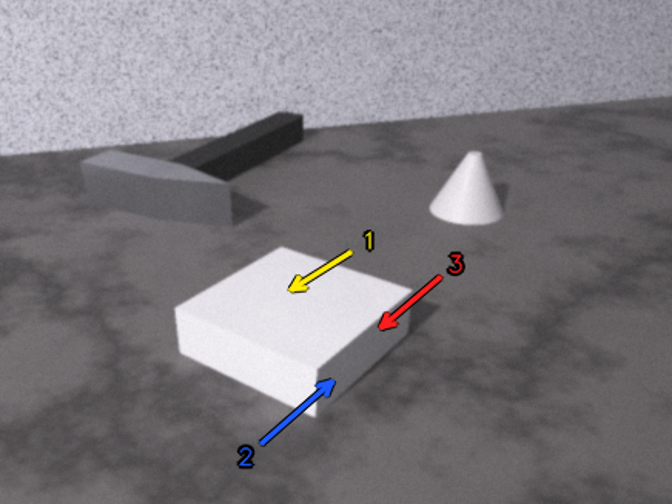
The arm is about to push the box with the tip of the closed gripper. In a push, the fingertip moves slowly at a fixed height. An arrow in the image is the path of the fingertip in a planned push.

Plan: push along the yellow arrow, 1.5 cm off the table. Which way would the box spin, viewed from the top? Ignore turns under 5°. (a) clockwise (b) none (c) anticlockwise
c
